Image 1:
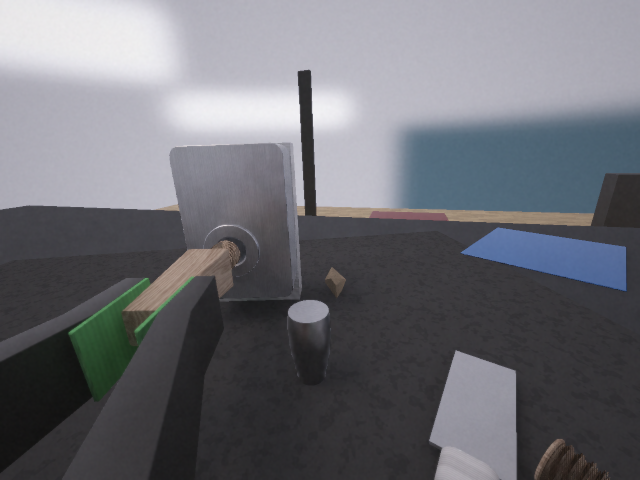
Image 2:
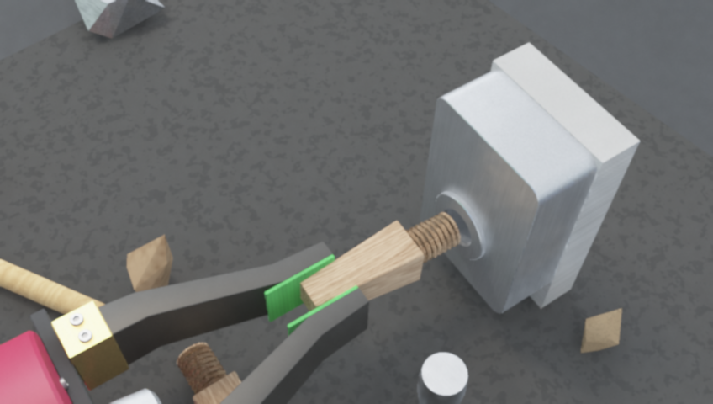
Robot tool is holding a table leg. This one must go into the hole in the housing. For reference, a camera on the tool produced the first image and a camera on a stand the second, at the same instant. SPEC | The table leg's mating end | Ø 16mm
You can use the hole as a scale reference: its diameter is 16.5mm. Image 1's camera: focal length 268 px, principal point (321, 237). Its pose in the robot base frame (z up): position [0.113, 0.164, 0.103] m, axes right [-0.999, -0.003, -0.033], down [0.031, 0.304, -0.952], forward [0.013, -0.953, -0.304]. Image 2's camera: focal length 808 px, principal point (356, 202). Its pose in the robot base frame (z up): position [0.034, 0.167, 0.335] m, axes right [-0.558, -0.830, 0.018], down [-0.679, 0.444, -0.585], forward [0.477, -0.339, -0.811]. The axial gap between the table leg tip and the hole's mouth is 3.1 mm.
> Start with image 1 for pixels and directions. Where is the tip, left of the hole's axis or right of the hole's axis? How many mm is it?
left, 1.2 mm
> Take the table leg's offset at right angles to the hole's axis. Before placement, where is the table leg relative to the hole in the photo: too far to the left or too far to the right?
It's too far to the left.
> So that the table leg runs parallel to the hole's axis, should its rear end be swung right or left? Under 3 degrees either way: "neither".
neither
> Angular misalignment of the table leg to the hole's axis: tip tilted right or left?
right
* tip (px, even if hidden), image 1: (227, 253)
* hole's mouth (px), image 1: (231, 251)
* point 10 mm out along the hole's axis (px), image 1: (225, 258)
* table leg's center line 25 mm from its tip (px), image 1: (207, 271)
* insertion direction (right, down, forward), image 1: [0.00, -0.30, 0.95]
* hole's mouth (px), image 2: (457, 227)
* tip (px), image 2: (449, 228)
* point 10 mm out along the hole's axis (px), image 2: (438, 238)
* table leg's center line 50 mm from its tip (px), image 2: (350, 280)
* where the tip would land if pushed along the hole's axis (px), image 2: (455, 225)
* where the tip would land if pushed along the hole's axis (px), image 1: (229, 251)
